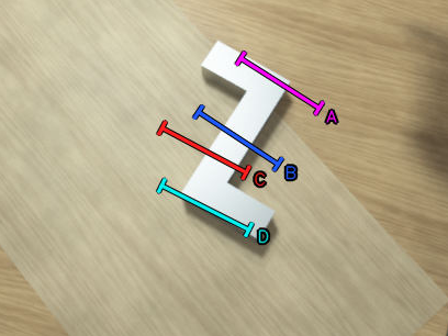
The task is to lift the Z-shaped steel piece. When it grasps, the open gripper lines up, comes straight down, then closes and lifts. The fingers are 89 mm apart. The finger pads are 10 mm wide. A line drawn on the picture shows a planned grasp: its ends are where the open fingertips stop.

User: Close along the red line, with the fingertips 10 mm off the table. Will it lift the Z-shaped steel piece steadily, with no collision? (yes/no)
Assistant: no
